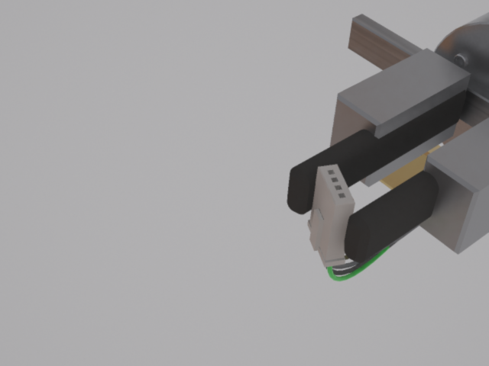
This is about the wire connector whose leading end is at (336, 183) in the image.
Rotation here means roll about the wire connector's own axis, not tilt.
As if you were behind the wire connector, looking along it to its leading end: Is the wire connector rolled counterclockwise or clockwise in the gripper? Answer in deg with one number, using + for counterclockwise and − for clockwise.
26
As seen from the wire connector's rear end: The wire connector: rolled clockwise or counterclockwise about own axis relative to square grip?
counterclockwise
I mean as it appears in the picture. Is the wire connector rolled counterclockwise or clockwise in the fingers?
clockwise
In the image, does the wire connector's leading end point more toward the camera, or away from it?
toward
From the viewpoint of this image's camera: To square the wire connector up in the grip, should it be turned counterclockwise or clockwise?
counterclockwise
